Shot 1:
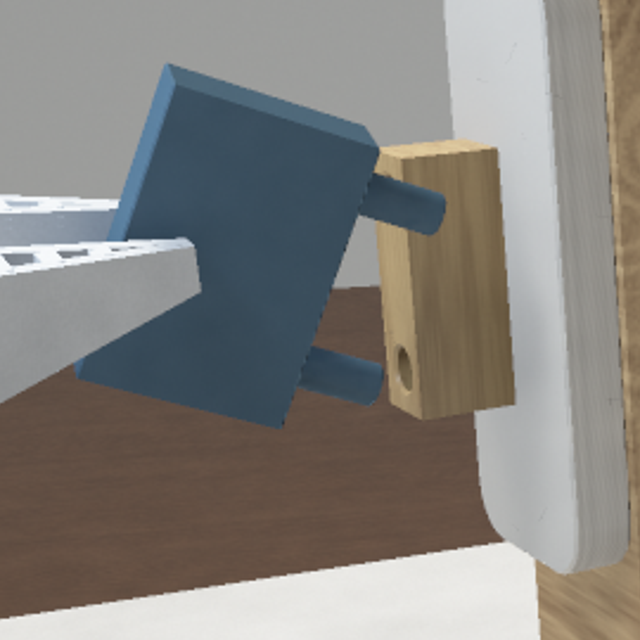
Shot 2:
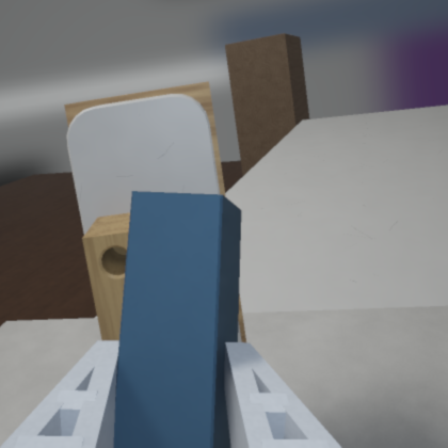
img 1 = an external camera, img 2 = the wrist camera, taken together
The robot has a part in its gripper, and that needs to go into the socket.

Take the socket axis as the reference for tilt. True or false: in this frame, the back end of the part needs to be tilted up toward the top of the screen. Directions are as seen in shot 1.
False
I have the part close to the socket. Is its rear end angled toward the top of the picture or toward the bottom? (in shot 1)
Top
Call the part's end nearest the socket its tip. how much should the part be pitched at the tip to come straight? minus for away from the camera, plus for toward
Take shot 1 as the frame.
-3°
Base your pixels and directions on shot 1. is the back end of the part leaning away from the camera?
yes
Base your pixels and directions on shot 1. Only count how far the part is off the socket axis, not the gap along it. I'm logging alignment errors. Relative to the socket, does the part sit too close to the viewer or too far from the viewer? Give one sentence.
It sits too close to the viewer.
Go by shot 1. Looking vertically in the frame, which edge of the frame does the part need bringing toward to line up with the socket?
The top edge
